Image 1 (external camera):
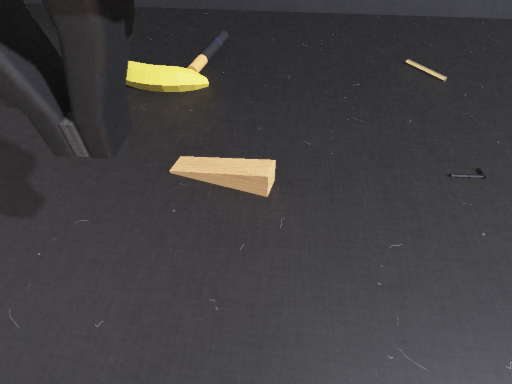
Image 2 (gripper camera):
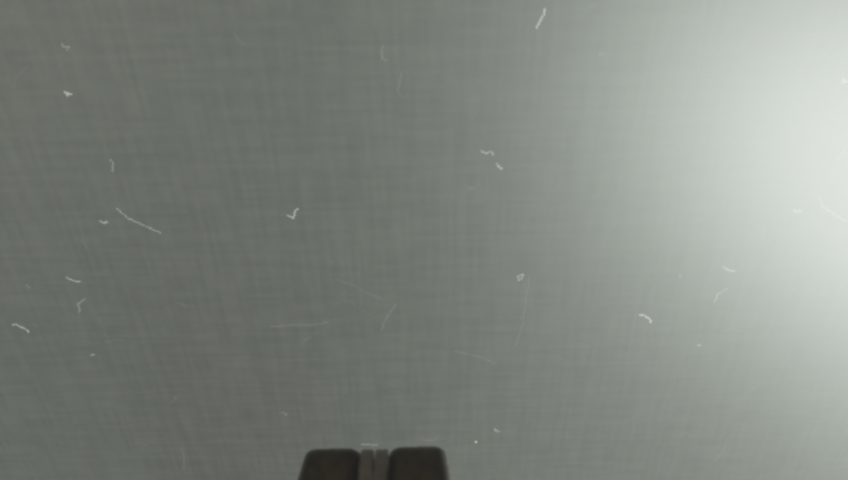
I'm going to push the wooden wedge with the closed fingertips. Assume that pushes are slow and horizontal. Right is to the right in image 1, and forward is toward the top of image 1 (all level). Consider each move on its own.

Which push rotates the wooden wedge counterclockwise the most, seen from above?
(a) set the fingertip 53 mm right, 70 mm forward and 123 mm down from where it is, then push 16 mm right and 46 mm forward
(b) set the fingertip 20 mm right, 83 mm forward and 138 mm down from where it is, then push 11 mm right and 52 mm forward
(a)

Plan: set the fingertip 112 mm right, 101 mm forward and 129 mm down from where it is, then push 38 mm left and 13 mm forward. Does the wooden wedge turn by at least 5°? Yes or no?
No

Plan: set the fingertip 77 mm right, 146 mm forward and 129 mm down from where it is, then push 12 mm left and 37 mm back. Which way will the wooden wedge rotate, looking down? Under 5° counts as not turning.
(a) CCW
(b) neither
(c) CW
c

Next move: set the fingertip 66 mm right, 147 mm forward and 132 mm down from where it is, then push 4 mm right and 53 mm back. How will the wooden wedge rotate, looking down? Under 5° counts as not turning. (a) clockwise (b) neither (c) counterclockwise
a

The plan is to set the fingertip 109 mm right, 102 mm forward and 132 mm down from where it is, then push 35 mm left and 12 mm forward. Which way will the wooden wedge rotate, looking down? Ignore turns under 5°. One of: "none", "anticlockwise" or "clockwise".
none

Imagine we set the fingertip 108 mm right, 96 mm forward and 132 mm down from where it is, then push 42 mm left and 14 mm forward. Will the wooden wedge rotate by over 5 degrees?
No.

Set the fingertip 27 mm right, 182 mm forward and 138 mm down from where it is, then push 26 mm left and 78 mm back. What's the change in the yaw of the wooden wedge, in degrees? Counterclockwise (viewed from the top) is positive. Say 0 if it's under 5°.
53

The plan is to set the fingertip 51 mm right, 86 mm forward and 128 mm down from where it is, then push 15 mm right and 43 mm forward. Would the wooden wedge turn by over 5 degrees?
Yes.

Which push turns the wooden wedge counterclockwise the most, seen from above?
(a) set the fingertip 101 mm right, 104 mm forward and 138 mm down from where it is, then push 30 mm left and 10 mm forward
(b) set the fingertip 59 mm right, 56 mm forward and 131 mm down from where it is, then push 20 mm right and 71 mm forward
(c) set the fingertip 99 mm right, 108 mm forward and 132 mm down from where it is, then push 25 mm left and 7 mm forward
(b)

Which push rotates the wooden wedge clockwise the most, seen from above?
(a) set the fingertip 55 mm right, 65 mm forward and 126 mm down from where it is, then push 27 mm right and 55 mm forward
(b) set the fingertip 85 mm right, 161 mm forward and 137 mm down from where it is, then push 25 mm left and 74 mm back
(b)
